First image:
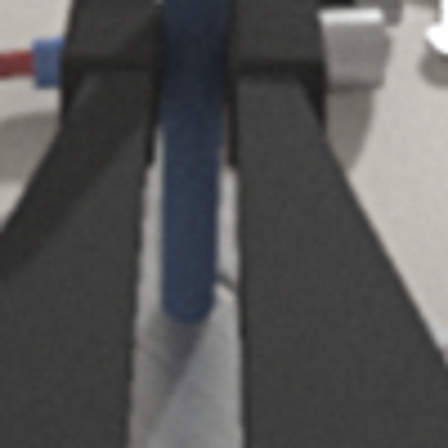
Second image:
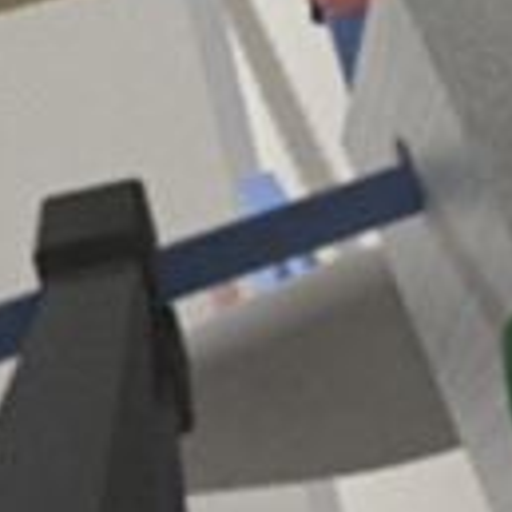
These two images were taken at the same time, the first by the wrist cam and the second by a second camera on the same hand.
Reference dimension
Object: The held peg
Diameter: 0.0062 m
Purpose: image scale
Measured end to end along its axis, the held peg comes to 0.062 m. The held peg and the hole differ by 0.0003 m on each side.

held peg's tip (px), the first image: [188, 300]
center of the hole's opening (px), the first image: [204, 289]
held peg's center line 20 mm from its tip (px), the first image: [191, 171]
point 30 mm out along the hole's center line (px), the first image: [210, 68]
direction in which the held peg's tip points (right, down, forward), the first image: [-0.03, 0.82, 0.58]
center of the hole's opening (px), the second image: [405, 166]
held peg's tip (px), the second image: [411, 187]
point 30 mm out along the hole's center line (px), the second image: [154, 241]
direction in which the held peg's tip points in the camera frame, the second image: [0.93, -0.30, 0.20]
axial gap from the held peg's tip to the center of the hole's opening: 0.5 mm
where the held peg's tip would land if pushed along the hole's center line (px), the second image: [415, 186]
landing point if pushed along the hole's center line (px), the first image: [188, 304]
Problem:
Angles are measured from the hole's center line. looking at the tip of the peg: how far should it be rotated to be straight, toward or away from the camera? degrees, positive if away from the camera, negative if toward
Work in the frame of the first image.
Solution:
-6.1°
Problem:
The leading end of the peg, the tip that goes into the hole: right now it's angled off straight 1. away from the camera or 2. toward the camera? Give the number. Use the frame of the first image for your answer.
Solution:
1
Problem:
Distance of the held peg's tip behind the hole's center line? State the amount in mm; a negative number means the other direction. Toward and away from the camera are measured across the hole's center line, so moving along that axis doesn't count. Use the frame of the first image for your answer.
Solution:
-2.3
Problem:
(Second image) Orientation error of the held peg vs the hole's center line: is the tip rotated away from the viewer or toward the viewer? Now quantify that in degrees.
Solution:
5.6 degrees away
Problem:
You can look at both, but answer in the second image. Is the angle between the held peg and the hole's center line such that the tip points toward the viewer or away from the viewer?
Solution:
away
